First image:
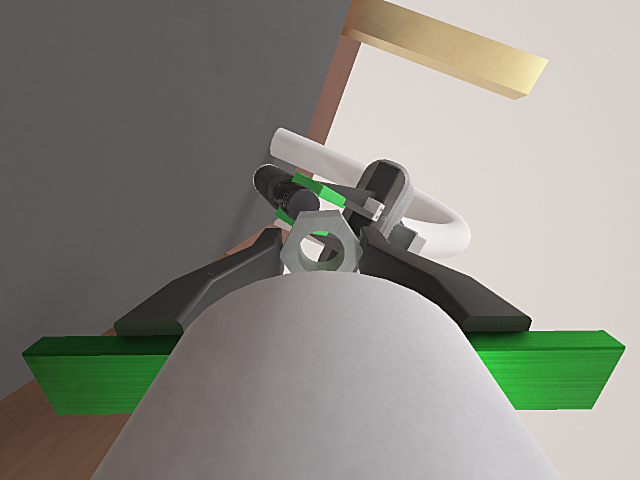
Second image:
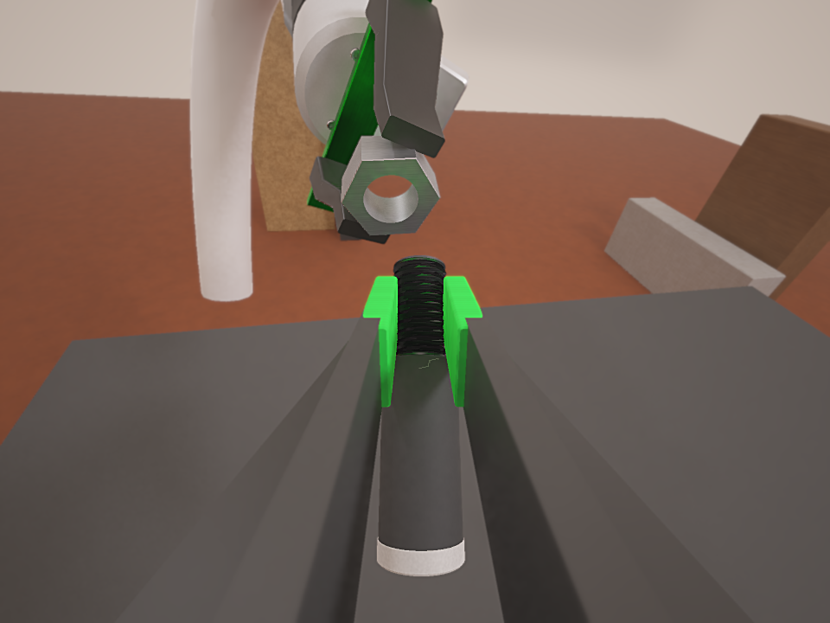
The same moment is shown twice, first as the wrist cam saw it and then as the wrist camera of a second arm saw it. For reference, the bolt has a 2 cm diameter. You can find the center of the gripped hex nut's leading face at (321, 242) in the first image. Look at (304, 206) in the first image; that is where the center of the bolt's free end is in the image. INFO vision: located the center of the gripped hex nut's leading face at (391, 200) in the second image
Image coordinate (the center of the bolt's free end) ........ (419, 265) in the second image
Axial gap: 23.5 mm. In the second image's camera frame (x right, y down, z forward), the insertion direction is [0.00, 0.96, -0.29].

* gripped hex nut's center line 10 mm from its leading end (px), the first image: (321, 248)
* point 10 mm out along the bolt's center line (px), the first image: (310, 211)
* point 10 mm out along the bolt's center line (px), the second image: (419, 241)
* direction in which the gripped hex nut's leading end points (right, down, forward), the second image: [0.09, 0.77, -0.63]
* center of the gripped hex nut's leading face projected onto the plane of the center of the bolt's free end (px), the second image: (389, 258)
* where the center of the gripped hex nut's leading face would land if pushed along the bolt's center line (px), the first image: (305, 227)
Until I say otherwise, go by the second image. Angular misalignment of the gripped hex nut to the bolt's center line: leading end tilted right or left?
right
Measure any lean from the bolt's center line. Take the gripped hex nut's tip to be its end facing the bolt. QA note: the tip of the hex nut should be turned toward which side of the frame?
Left
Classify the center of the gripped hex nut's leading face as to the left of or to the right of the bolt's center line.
left
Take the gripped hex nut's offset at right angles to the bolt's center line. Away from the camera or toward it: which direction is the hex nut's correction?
Away from the camera.
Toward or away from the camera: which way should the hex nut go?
Away from the camera
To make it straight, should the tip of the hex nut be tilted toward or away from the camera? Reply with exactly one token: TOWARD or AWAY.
AWAY
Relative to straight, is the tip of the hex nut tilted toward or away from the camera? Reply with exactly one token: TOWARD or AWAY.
TOWARD
